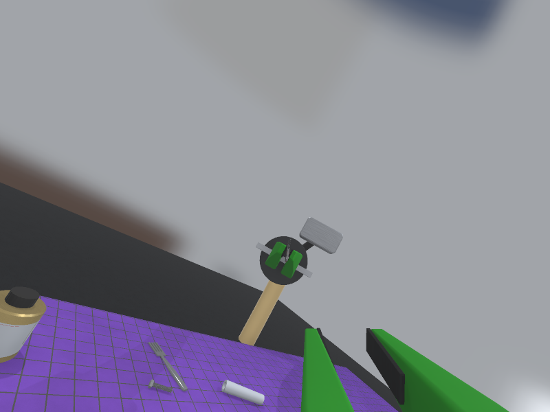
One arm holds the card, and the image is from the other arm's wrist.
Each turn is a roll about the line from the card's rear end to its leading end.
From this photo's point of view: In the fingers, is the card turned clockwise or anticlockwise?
anticlockwise
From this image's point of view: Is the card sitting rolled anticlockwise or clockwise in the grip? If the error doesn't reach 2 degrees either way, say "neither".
anticlockwise
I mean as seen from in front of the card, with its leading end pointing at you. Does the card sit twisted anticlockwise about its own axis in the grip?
yes
